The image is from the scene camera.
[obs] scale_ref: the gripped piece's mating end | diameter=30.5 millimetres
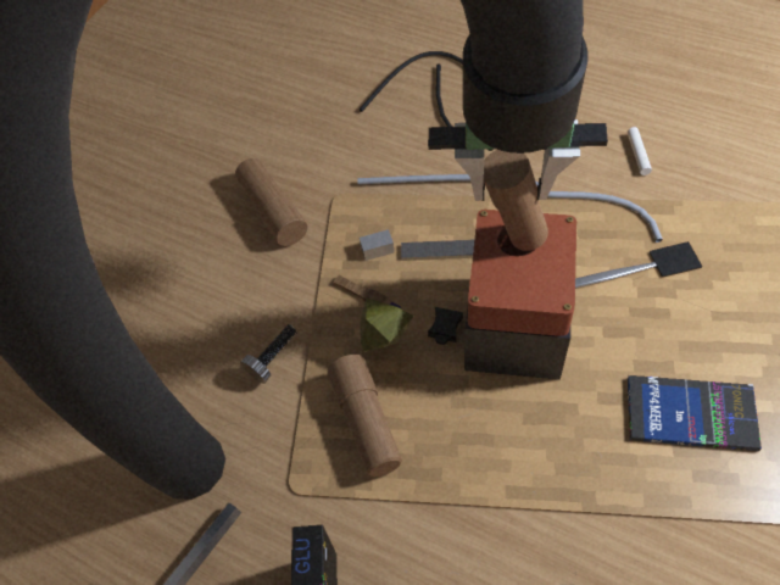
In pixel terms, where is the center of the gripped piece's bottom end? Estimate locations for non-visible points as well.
[529, 234]
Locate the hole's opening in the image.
[516, 239]
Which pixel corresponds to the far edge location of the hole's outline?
[518, 223]
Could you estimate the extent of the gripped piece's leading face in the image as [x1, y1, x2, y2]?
[512, 220, 545, 249]
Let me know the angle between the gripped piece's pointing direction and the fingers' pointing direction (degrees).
14
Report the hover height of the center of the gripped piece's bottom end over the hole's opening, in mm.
3.8
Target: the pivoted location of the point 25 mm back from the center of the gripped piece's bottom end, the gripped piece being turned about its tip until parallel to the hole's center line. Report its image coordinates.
[531, 215]
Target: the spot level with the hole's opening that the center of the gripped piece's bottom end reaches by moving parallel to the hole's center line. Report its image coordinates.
[528, 237]
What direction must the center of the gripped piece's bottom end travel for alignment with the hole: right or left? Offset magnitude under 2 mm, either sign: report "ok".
Left
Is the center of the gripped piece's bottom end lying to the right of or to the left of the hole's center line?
Right
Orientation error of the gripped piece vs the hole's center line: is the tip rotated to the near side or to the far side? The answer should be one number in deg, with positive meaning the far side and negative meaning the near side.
10
